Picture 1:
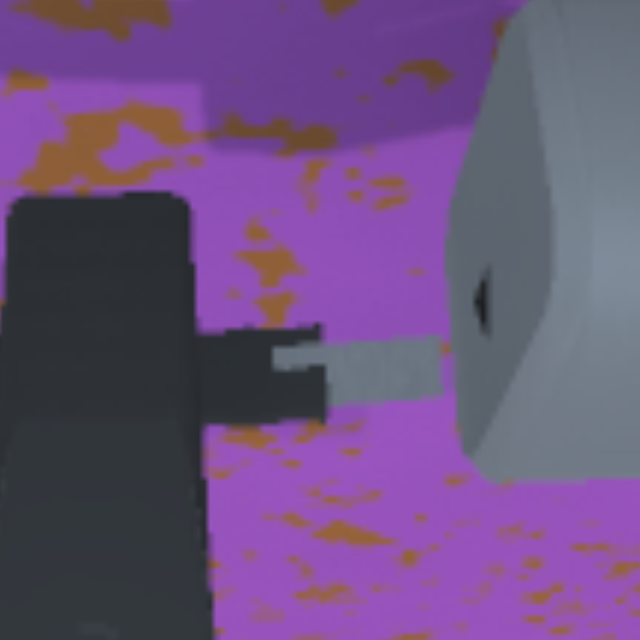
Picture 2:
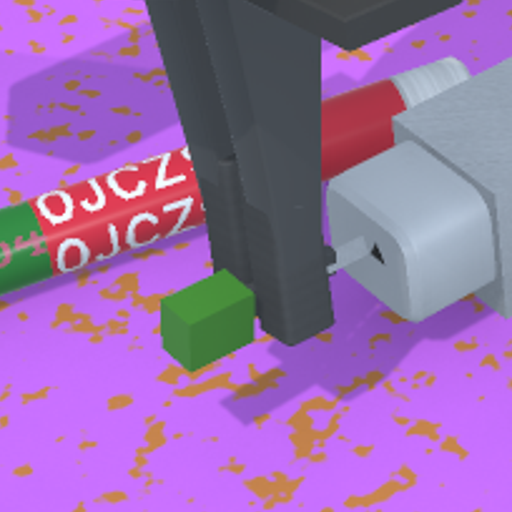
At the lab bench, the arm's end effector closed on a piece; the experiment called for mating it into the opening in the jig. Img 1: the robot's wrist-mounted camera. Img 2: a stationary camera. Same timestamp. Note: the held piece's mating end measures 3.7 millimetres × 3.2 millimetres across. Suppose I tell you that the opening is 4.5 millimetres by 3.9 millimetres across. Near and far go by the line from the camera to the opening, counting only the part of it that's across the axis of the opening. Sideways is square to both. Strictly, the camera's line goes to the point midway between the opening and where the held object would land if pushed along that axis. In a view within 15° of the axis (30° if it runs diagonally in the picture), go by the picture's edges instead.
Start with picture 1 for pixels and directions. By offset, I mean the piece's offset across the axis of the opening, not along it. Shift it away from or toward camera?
Away
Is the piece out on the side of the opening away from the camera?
No
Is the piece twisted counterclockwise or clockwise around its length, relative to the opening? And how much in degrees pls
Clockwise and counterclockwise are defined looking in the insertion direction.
Hard to tell from this view: somewhere between 18 deg clockwise and 13 deg counterclockwise. A closer look or another angle would help.
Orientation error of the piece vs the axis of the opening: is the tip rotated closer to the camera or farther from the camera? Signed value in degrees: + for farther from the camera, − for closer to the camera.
0
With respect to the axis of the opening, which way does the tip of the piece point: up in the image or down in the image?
Up
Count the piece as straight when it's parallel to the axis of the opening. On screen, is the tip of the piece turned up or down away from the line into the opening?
up
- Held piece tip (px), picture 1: (438, 364)
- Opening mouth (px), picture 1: (483, 301)
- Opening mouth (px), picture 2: (377, 254)
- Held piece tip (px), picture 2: (362, 244)
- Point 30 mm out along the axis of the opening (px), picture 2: (232, 331)
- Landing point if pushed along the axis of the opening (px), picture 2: (376, 237)
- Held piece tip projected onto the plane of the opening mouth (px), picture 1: (487, 364)
